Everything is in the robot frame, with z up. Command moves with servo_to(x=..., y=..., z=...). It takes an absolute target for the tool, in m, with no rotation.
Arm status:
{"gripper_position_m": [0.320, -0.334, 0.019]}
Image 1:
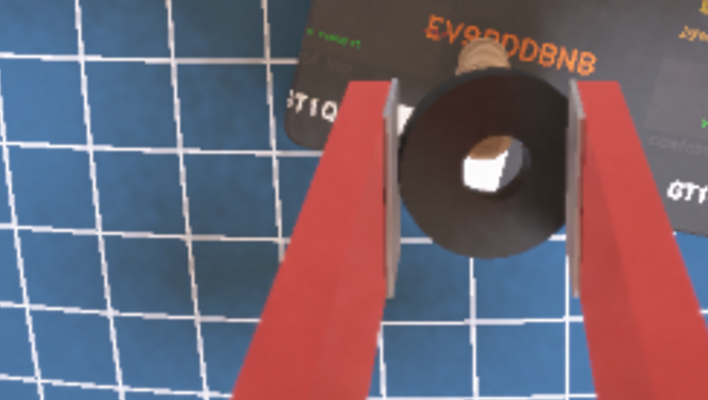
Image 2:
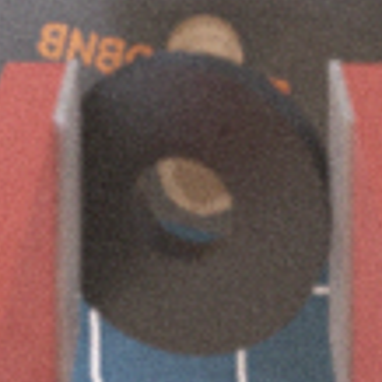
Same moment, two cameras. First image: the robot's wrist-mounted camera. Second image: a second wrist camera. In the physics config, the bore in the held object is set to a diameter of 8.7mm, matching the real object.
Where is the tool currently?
[0.320, -0.334, 0.019]
